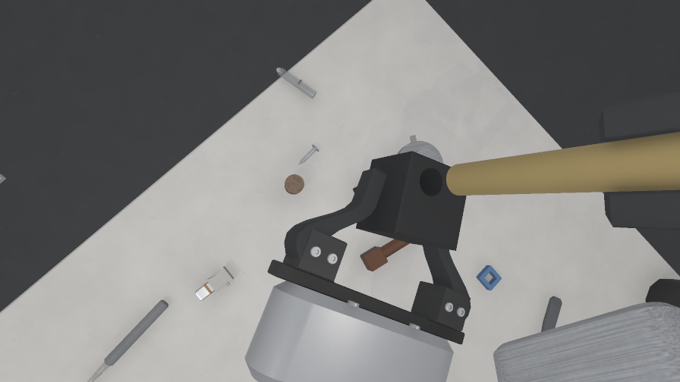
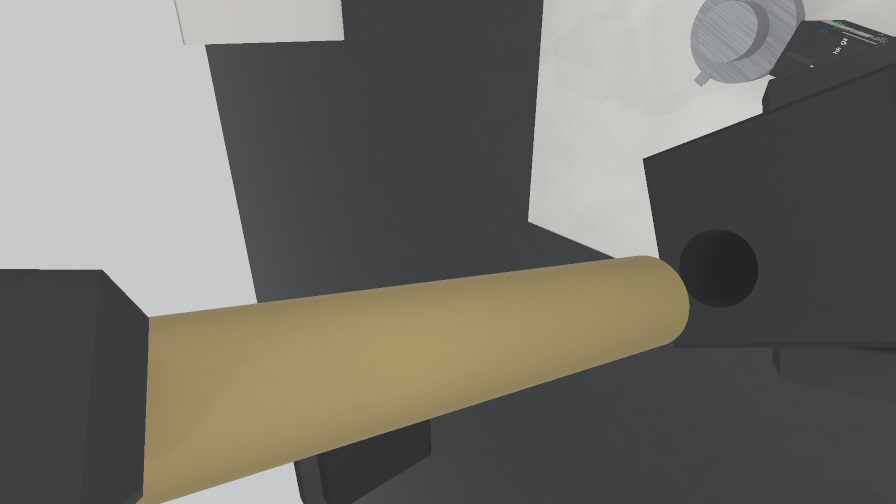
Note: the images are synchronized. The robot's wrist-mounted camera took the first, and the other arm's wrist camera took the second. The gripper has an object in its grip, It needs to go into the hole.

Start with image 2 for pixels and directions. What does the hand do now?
Swing the object's tail end 4° toward the top of the picture, pivoting on its leading end. Move the object 4 mm toward the top of the picture and 2 mm away from the viewer. Then slide it straight in.
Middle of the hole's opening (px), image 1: (431, 182)
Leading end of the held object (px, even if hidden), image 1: (458, 179)
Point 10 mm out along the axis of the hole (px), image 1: (446, 180)
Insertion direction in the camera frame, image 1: [-0.44, 0.05, 0.90]
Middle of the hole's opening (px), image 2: (716, 268)
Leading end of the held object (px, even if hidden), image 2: (647, 300)
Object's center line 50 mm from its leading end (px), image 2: (259, 384)
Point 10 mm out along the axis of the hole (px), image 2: (679, 270)
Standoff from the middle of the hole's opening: 21 mm
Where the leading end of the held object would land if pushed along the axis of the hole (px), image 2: (729, 291)
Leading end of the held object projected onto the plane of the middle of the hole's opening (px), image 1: (423, 182)
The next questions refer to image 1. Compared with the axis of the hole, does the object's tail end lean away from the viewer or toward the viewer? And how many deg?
Toward, 4°
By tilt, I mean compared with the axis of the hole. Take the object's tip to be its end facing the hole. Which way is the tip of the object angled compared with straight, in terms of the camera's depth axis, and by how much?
Away from the camera, 4°
